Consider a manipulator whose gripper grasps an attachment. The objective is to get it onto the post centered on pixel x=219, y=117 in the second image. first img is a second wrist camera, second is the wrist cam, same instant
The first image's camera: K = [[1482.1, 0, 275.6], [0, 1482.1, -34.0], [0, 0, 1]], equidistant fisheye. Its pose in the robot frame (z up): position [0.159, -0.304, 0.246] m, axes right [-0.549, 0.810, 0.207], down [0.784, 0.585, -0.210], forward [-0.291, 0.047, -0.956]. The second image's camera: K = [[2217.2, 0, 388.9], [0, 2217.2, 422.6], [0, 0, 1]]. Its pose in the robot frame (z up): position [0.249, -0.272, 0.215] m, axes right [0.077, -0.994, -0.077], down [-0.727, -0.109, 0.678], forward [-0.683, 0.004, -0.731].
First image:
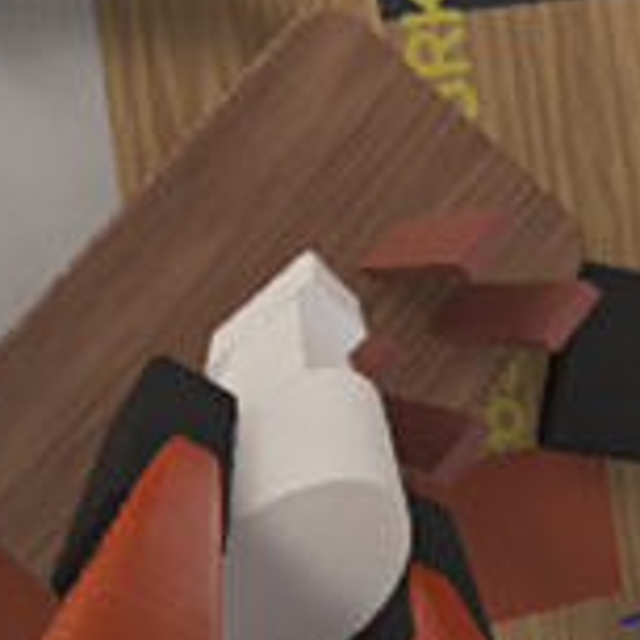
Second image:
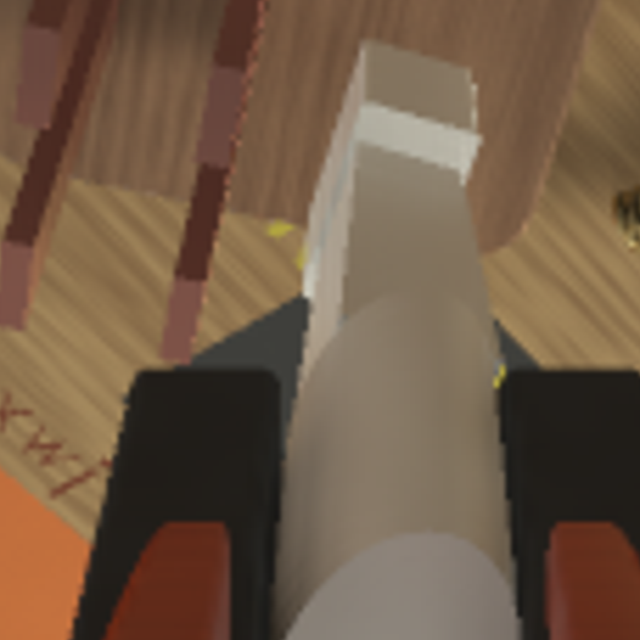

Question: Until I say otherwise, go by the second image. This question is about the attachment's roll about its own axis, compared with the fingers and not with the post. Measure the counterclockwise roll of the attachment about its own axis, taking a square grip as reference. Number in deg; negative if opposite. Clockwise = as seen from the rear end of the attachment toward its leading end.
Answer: -17.2
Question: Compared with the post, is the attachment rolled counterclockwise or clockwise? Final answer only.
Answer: Clockwise
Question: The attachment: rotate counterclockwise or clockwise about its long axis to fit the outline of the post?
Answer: Counterclockwise
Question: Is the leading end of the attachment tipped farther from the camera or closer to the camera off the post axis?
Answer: Farther
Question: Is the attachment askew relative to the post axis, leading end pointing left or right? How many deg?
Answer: Left, 1.4°
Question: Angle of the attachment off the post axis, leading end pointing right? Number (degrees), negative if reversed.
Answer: -1.4
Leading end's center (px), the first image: [285, 320]
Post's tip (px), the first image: [376, 377]
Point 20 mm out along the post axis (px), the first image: [424, 386]
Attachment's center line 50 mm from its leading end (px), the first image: [287, 444]
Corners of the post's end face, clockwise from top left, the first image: [393, 339], [410, 354], [359, 414], [342, 399]
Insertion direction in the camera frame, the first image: [-0.21, 0.21, 0.96]
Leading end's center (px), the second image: [389, 145]
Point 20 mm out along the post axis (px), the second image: [185, 266]
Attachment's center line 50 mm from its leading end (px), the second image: [389, 411]
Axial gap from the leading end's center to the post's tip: 2.5 mm
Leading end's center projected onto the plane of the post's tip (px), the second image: [391, 128]
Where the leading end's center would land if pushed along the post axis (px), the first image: [281, 320]
